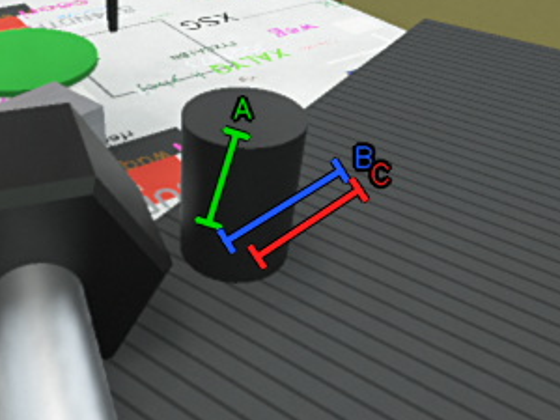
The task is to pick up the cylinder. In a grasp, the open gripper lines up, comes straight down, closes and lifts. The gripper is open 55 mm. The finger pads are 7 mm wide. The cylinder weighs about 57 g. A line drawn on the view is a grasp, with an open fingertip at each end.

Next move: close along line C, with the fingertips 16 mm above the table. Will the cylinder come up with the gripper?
No
